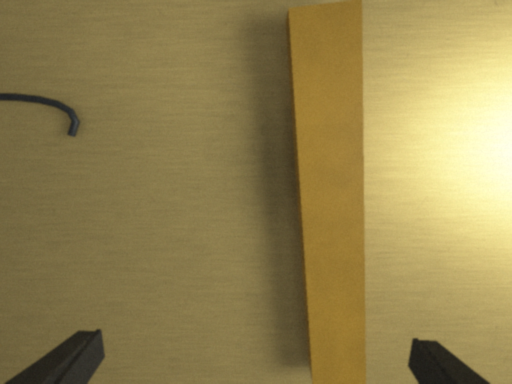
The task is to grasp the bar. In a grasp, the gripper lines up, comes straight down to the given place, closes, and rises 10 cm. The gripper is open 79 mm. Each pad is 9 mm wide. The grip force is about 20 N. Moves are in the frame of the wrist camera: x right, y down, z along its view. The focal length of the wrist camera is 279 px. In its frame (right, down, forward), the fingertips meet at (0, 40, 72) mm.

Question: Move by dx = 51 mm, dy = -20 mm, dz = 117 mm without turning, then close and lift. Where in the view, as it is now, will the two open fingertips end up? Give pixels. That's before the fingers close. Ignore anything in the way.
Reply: (272, 220) and (389, 223)

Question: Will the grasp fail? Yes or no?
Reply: No

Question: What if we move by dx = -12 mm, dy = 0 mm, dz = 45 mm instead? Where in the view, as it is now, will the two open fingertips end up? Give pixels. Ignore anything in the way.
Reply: (133, 285) and (322, 290)

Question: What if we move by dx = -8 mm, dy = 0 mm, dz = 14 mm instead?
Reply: (103, 318) and (359, 325)
